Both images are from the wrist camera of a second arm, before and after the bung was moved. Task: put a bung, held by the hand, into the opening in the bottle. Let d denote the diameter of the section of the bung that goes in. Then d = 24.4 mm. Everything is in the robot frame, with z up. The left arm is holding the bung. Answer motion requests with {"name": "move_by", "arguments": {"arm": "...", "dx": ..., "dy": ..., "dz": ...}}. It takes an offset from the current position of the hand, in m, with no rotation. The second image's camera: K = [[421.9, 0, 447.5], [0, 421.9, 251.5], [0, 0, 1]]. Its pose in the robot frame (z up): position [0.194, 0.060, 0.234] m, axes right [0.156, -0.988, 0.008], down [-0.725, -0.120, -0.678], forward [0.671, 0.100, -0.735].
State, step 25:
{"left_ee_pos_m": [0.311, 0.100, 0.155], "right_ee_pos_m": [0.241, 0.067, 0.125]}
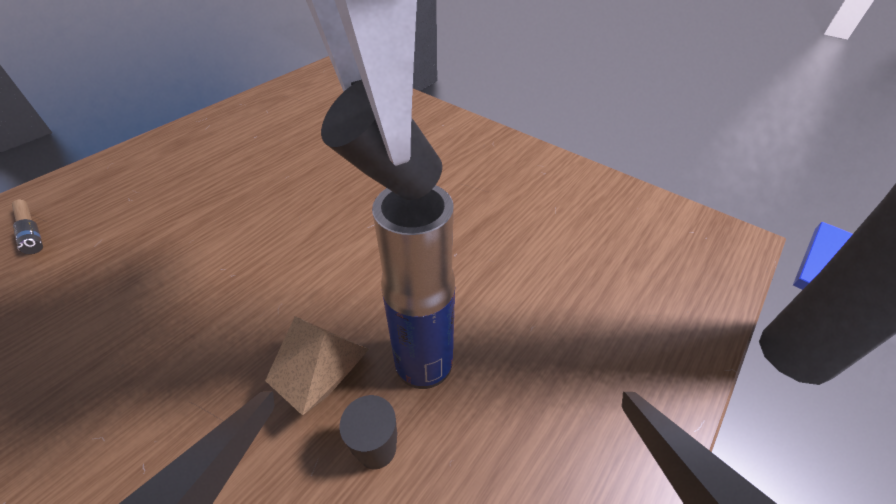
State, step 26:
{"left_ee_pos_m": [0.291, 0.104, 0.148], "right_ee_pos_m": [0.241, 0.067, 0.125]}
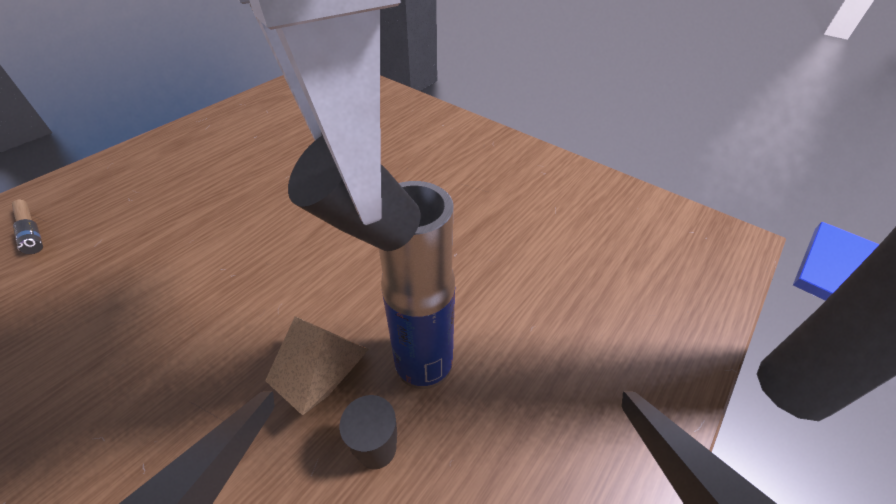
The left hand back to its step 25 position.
{"name": "move_by", "arguments": {"arm": "left", "dx": 0.020, "dy": -0.004, "dz": 0.007}}
